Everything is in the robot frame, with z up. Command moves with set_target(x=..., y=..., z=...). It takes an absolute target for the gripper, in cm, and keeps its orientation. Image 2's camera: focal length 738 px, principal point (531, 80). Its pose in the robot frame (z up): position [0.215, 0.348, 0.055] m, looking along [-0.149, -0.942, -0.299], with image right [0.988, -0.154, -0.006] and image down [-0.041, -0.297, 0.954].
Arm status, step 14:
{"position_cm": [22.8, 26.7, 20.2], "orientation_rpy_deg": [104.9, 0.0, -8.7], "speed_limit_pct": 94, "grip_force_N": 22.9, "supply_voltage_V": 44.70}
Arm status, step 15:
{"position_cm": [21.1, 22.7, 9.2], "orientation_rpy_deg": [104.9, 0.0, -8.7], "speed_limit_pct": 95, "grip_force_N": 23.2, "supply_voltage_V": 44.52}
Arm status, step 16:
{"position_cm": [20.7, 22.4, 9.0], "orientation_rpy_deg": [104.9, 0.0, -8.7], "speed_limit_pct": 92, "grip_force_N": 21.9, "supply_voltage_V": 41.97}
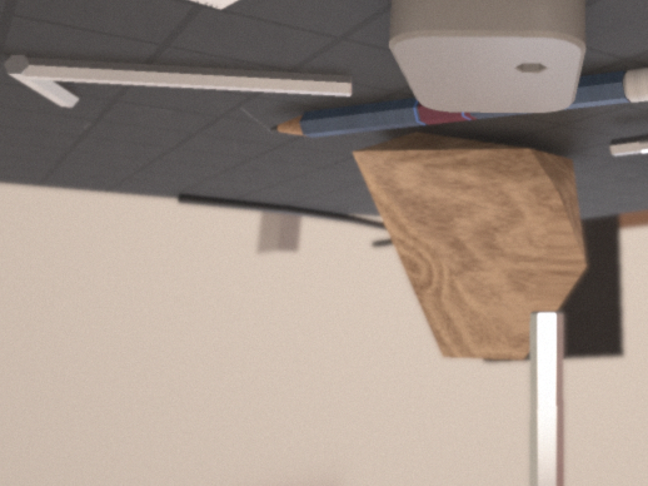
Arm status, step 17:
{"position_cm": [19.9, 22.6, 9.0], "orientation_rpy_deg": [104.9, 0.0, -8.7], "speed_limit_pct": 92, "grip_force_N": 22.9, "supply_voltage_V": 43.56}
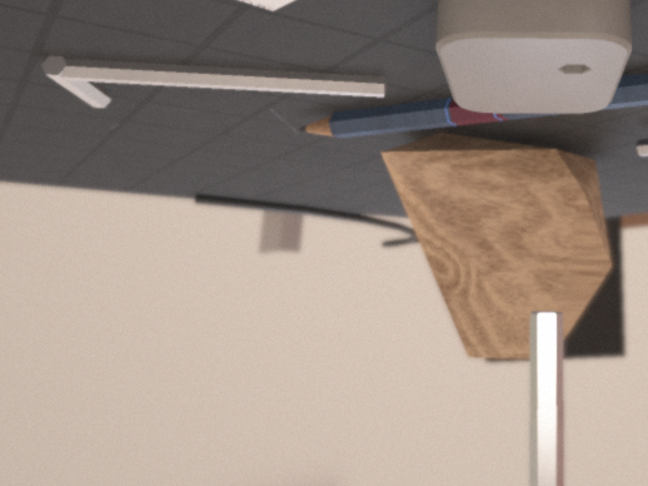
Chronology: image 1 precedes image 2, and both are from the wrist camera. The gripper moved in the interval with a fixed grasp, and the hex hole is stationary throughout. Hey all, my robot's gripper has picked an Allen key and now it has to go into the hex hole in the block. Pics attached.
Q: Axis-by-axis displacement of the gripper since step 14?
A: [-2.9, -4.1, -11.2]
